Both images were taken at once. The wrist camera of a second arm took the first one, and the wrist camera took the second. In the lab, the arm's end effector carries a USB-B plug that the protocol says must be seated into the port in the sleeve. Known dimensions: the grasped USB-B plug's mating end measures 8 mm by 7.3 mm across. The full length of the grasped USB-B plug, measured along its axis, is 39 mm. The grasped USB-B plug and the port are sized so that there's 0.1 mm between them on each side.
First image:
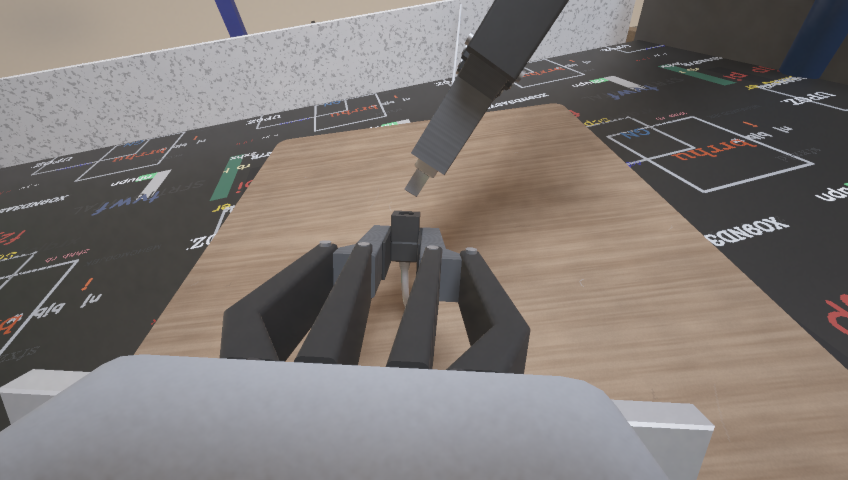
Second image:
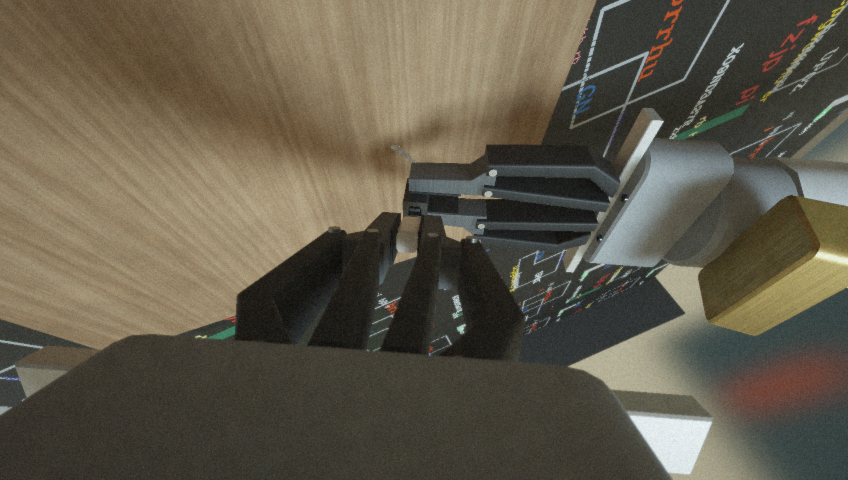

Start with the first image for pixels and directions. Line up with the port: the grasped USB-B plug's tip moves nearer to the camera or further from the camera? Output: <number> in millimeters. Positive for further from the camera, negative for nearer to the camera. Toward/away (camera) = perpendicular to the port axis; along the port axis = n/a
0.1

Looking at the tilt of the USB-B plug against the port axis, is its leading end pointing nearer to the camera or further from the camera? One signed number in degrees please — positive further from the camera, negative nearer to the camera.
3

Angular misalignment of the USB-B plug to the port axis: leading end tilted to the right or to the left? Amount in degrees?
30° left

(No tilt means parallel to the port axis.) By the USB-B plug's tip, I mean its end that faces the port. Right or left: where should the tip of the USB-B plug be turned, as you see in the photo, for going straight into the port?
right

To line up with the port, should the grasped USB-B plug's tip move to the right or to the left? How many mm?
1.9 mm left

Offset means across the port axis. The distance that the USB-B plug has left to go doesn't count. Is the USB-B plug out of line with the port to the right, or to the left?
right

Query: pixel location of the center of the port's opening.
(406,213)

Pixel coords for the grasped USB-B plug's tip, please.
(410,192)

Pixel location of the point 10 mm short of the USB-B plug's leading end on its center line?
(421,175)

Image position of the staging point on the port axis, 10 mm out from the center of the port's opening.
(407,193)

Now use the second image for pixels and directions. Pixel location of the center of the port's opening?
(414,211)

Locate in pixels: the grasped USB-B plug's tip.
(412,221)

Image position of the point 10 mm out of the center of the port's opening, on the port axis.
(412,222)

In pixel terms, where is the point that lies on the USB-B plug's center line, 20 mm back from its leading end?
(410,230)

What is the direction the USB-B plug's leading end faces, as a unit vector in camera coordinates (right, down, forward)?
[0.04, -0.30, 0.95]

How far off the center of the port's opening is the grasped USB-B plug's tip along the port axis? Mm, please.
10.8 mm

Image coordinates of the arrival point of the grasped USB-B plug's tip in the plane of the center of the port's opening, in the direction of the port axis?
(414,208)

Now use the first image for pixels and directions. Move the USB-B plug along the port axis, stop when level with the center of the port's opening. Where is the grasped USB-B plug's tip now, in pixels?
(410,213)

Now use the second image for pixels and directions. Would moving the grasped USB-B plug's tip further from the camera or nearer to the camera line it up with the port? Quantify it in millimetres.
1.9 mm further
